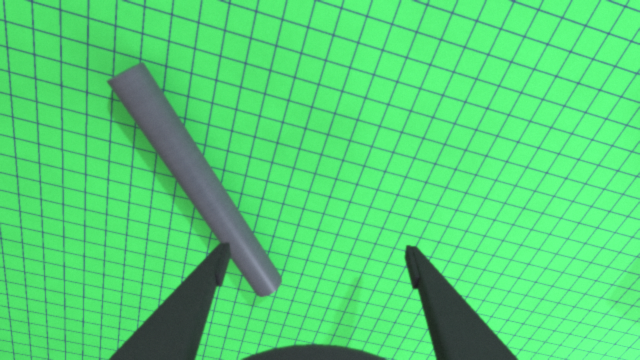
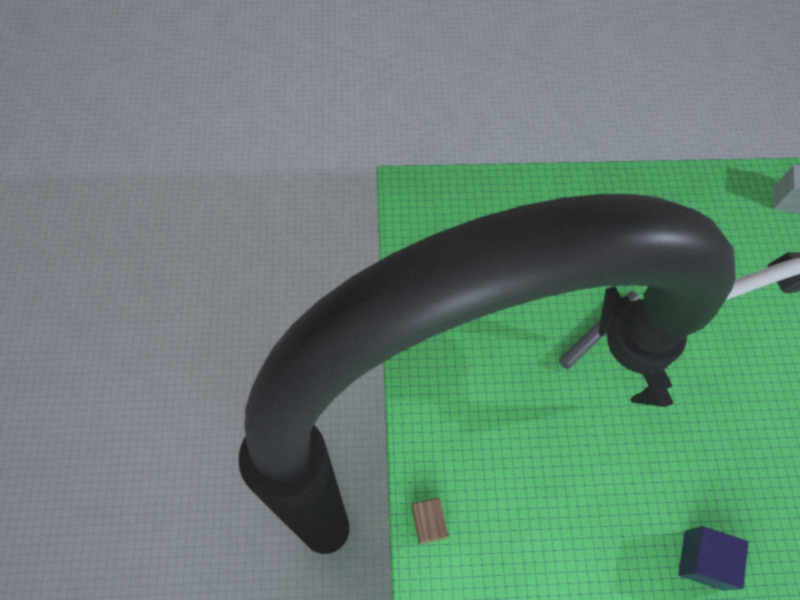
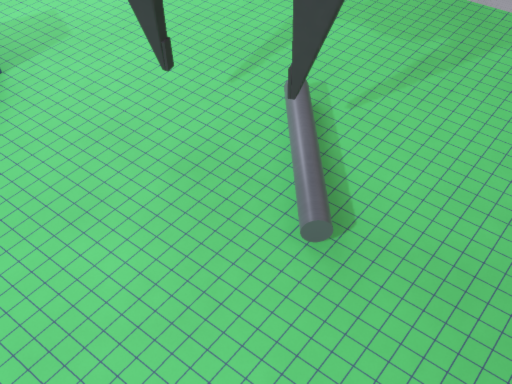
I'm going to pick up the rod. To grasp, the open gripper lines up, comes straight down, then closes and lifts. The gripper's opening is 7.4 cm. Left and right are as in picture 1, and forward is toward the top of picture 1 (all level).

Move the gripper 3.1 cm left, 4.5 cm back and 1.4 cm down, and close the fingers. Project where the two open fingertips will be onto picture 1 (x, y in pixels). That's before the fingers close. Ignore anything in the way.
[183, 301] and [329, 303]

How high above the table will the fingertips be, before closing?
1.9 cm

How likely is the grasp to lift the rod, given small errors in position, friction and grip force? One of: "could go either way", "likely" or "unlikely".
unlikely

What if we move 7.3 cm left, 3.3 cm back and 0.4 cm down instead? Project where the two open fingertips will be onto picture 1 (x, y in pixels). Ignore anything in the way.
[84, 297] and [241, 300]

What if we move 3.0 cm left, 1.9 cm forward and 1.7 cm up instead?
[135, 237] and [337, 240]
